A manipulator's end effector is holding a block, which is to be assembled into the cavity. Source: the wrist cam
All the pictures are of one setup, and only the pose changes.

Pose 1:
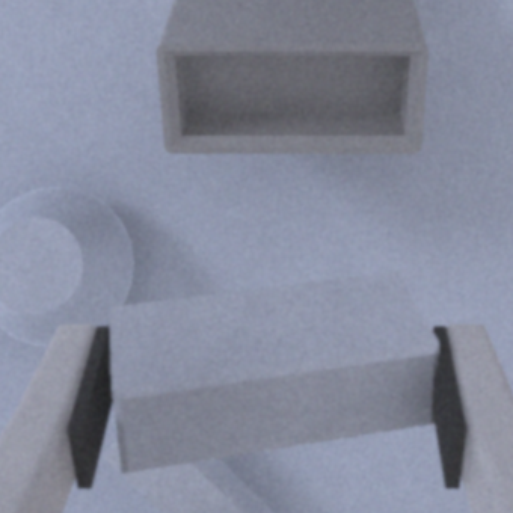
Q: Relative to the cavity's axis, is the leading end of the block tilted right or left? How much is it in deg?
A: 12° left
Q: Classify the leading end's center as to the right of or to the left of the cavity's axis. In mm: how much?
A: 5 mm left
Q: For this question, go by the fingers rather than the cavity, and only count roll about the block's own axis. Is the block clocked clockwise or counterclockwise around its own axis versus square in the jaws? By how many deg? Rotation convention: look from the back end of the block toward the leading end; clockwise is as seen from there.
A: 1° counterclockwise
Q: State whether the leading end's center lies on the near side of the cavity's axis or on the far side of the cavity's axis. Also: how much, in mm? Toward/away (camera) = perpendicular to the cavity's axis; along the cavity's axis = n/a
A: 6 mm to the far side
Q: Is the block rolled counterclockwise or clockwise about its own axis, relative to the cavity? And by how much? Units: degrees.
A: 0°

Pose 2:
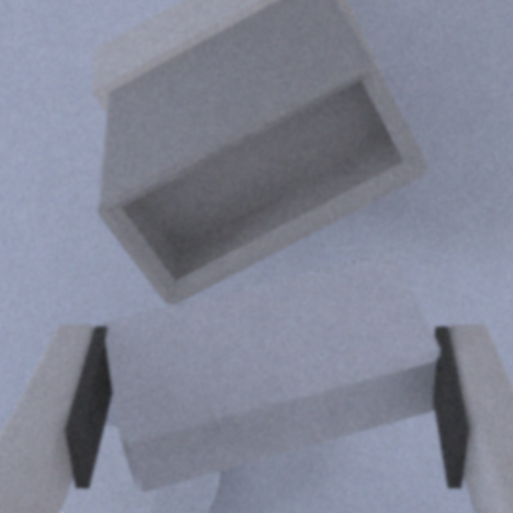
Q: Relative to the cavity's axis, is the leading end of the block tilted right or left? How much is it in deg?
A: 5° left
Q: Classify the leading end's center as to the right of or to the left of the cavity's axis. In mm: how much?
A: 6 mm left
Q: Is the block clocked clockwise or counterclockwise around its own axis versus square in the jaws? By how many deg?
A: 3° counterclockwise
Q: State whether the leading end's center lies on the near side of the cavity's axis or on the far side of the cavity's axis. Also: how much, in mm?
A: 3 mm to the far side
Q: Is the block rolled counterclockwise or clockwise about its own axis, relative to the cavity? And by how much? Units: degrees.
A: 22° clockwise

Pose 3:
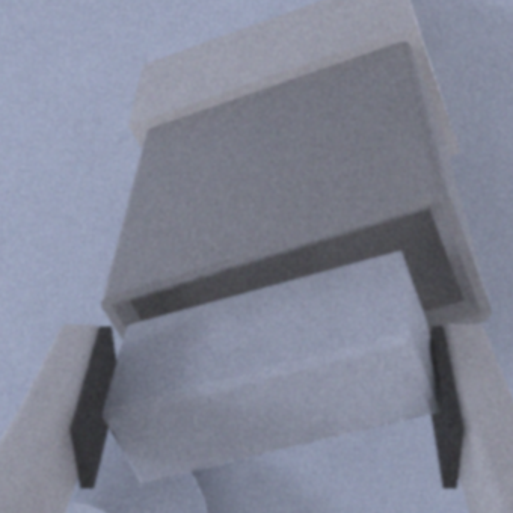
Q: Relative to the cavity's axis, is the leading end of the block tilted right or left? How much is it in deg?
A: 3° right
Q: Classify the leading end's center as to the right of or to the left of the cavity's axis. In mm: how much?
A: 3 mm left
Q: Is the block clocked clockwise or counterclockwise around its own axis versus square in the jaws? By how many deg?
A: 19° counterclockwise
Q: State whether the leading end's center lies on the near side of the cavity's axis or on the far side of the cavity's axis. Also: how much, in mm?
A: 1 mm to the far side
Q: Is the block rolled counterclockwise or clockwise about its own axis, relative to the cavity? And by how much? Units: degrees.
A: 1° clockwise

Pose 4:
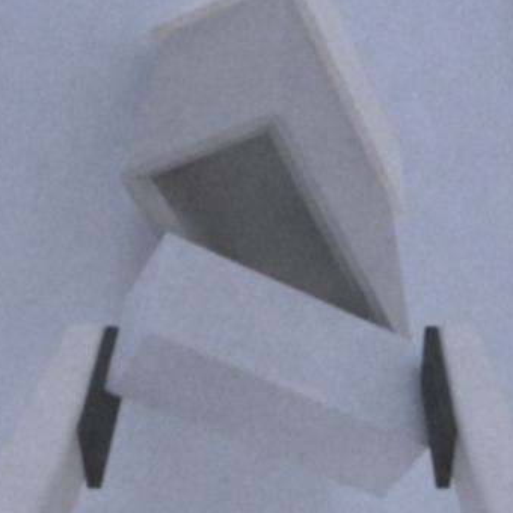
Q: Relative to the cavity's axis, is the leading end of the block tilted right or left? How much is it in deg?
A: 0°
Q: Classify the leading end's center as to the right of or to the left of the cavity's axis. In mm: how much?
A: 0 mm
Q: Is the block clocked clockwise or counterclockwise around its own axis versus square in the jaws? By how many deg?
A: 30° clockwise
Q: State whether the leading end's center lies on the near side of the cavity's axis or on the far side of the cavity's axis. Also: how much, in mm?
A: 4 mm to the far side
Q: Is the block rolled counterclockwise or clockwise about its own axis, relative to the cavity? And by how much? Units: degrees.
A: 36° counterclockwise

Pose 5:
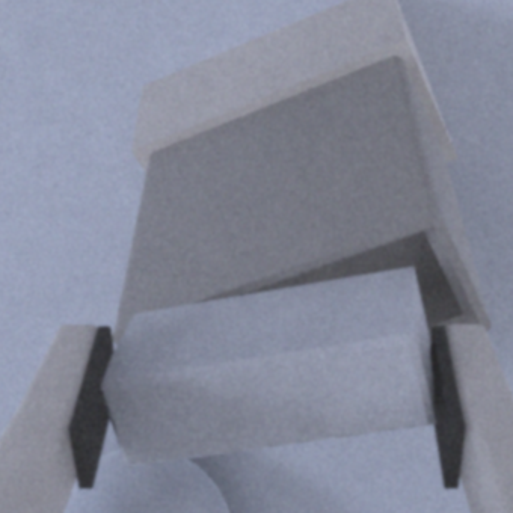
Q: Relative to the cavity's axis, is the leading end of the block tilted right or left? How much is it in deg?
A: 7° right
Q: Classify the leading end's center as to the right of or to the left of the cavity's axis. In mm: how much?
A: 3 mm left
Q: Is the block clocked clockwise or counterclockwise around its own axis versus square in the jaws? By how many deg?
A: 14° counterclockwise
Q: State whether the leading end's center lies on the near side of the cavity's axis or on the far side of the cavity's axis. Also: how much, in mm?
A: 4 mm to the near side
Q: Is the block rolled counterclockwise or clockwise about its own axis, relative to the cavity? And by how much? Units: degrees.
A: 10° clockwise

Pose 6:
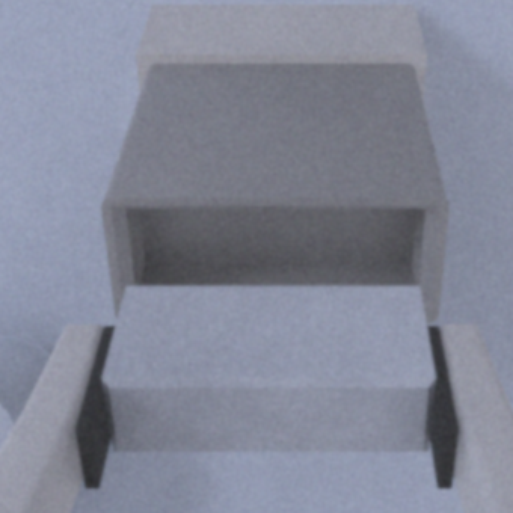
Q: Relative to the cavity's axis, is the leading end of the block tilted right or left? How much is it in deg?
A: 0°
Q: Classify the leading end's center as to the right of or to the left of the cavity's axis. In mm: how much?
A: 0 mm
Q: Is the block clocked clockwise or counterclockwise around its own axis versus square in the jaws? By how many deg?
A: 0°
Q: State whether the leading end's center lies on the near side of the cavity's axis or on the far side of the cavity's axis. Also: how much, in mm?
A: 0 mm
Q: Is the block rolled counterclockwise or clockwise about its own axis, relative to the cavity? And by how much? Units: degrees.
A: 0°

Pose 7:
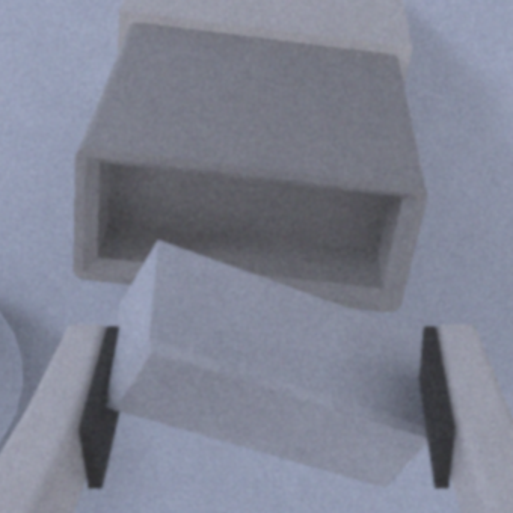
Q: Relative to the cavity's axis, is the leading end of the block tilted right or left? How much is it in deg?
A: 4° left
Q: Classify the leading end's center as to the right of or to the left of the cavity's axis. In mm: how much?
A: 5 mm right
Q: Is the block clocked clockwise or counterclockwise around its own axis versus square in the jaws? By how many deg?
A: 29° clockwise
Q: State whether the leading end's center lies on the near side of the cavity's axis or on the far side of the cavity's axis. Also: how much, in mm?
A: 5 mm to the far side
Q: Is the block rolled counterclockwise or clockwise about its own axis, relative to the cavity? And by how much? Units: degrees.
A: 21° clockwise

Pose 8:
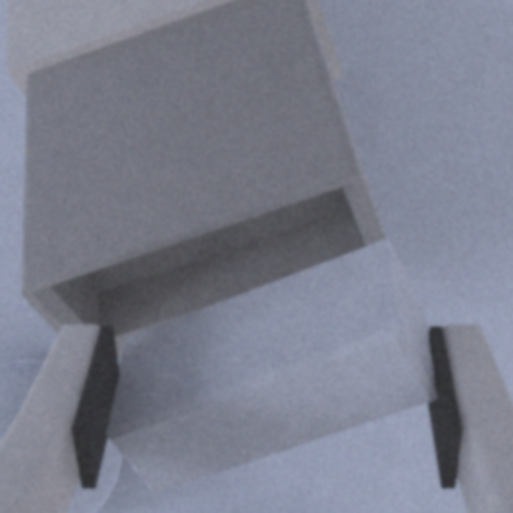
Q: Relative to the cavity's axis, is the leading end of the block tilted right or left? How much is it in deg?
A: 10° right
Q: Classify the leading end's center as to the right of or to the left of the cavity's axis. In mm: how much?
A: 8 mm right
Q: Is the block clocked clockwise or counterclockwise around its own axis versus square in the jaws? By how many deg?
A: 26° counterclockwise
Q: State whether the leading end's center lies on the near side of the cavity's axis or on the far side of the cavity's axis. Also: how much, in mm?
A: 2 mm to the near side
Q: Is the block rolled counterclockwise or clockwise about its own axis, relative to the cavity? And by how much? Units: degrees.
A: 8° counterclockwise
